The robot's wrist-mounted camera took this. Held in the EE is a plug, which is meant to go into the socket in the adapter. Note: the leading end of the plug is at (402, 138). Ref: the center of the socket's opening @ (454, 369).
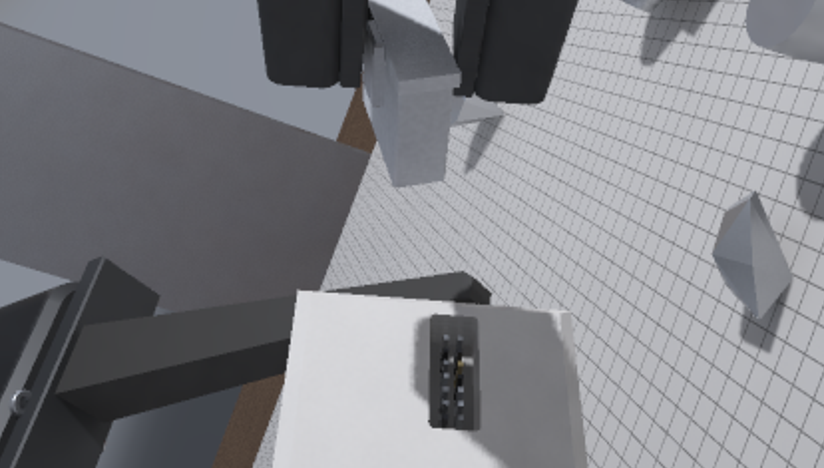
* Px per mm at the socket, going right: 7.5
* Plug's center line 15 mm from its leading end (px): (407, 44)
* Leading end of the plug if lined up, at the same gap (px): (480, 234)

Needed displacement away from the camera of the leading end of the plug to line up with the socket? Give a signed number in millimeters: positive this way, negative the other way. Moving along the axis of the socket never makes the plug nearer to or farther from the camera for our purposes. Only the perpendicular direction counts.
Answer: -14

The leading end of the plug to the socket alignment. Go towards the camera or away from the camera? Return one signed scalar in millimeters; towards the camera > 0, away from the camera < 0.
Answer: 14

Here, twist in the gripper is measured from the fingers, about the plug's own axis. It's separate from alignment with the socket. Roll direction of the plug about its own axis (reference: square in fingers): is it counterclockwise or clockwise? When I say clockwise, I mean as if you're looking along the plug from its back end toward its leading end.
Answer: Counterclockwise
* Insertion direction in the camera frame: [-0.07, 0.76, 0.65]

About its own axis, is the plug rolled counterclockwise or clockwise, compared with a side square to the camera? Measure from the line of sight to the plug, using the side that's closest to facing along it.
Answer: Counterclockwise

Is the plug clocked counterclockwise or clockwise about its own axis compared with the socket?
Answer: Counterclockwise

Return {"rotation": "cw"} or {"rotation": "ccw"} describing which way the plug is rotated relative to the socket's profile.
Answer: {"rotation": "ccw"}
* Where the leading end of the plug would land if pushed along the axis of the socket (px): (388, 275)
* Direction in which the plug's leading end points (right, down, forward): [-0.04, 0.78, 0.62]
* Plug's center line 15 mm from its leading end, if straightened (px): (411, 47)
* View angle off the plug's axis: 47°
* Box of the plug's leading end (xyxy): [362, 93, 446, 190]

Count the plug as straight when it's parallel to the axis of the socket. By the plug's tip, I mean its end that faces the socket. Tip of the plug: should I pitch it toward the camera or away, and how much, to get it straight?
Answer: Away, 2°
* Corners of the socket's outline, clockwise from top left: (430, 313), (478, 317), (481, 431), (428, 427)
